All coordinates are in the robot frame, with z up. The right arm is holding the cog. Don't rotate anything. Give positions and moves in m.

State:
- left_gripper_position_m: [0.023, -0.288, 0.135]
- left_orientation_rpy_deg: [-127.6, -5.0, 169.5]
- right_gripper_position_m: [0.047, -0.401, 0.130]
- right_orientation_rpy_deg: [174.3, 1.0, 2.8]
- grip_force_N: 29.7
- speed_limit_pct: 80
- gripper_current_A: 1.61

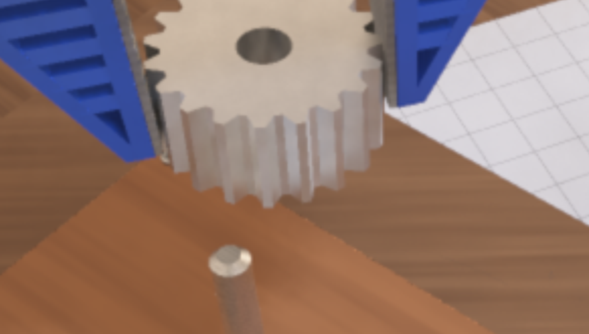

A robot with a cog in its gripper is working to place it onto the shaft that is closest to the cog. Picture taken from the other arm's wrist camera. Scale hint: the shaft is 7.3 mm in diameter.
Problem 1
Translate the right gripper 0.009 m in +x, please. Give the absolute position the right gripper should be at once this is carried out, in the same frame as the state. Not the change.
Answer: [0.056, -0.401, 0.130]
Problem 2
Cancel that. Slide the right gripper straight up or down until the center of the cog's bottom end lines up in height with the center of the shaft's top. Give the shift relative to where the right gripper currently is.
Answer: [0.000, 0.000, -0.024]
